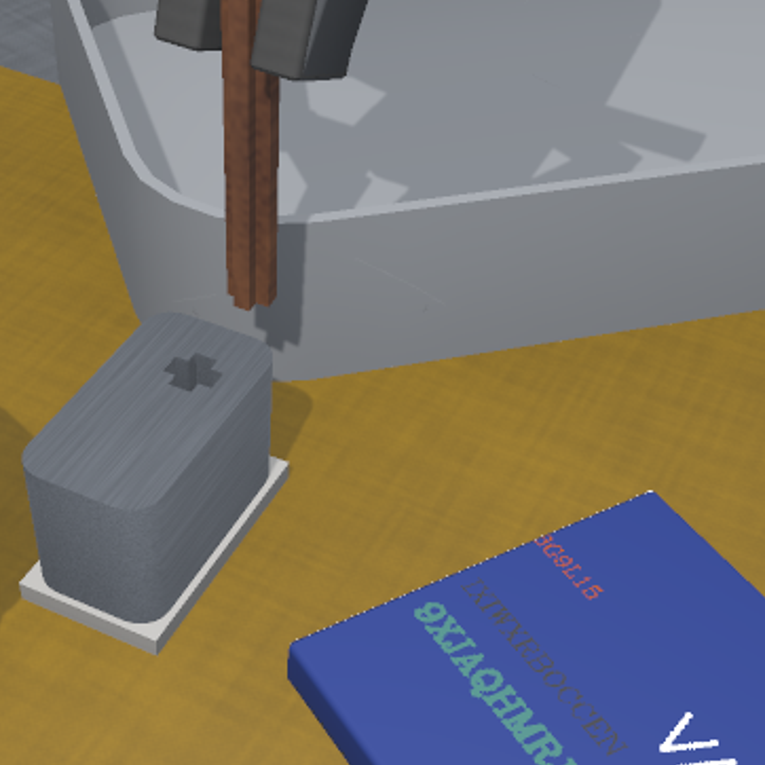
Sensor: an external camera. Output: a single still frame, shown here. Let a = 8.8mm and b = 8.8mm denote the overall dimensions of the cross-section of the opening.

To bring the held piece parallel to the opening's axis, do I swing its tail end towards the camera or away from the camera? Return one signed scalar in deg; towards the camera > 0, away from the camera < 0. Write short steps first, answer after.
Tip at (251, 295)
30 mm back along its center line: (251, 126)
If it were straight, that would be at (254, 122)
The difference has a component of 3.6 px towards the camera
At about 3.55 px/mm, that's 3.6 / 3.55 = 1.0 mm
Its tail end leans asin(1.0 / 30) = 2° that way, so its tip points away from the camera
Answer: -2
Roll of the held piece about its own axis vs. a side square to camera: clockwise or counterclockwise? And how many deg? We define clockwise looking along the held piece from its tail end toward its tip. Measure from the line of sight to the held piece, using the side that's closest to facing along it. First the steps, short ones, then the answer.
Across its tip, its midline runs from (231, 289) to (272, 302)
Square to the camera, that would run from (228, 295) to (274, 295)
So it's rolled about 26° clockwise
Answer: Clockwise, 26 degrees
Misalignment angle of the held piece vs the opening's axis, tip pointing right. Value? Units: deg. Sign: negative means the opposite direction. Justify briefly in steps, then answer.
Tip at (251, 295)
30 mm back along its center line: (251, 126)
If it were straight, that would be at (254, 122)
The difference has a component of 3.1 px left
At about 6.74 px/mm, that's 3.1 / 6.74 = 0.5 mm
Its tail end leans asin(0.5 / 30) = 1° that way, so its tip points right
Answer: 1
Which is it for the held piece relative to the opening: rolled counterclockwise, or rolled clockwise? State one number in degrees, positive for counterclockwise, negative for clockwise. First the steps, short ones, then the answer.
Across its tip, its midline runs from (231, 289) to (272, 302)
Matched to the opening, that would run from (231, 288) to (272, 302)
So it's rolled about 2° counterclockwise
Answer: 2
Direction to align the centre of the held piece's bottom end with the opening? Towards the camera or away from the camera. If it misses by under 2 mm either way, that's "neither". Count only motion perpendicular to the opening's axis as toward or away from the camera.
Towards
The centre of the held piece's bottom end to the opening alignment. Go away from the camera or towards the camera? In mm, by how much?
Towards, 19.6 mm
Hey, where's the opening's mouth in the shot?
(193, 372)
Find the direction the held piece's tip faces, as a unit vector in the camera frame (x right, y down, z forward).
[-0.01, 0.57, 0.82]
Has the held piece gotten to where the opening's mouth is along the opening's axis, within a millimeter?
Yes
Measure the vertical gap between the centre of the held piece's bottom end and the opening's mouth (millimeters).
0.3 mm
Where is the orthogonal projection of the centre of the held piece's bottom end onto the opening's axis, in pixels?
(193, 370)
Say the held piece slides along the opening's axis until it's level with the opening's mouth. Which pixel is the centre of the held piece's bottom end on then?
(251, 297)
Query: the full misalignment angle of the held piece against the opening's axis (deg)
2 degrees
